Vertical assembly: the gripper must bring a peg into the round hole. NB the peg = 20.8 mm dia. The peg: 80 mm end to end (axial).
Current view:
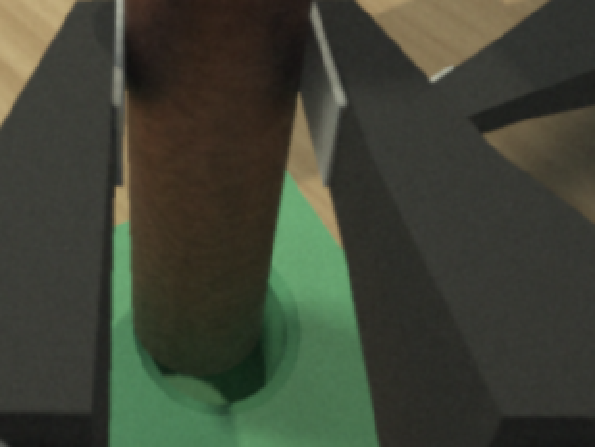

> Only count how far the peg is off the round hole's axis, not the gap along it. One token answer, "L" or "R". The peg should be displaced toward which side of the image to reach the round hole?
R
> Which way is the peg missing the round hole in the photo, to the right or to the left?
It's missing it to the left.
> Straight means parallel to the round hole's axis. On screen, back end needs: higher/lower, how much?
Lower, 16°
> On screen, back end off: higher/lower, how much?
Higher, 16°
